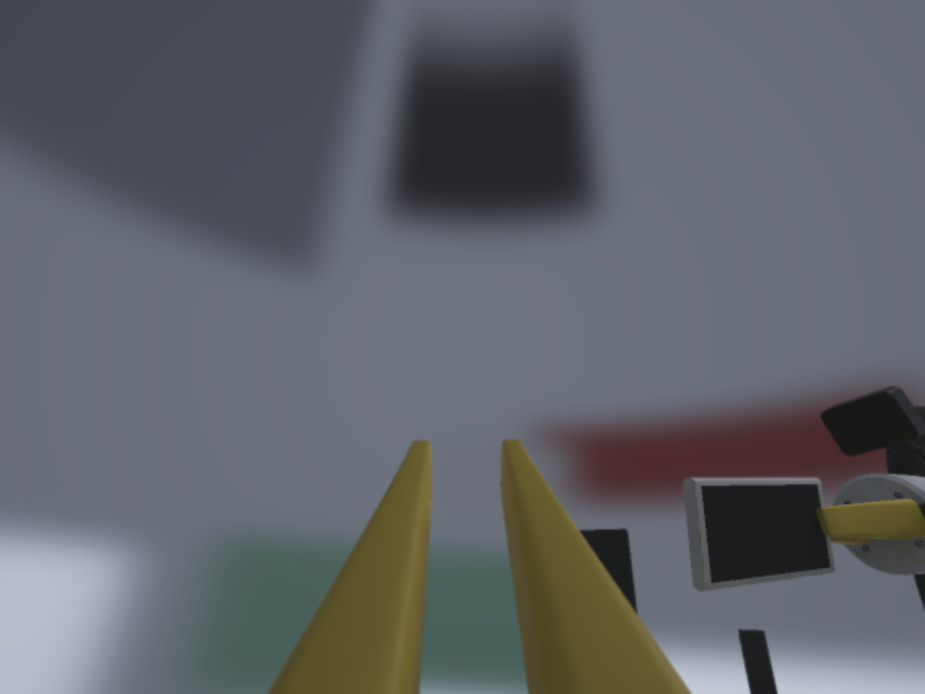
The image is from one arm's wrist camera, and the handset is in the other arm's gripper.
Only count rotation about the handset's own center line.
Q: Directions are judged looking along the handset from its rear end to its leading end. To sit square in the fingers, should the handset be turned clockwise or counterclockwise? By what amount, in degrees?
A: 13° clockwise
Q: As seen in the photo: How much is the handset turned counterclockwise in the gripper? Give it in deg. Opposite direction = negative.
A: -13
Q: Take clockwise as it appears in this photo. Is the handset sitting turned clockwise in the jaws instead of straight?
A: yes
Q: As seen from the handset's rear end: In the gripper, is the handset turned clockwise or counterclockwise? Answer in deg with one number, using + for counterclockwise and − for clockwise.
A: 13
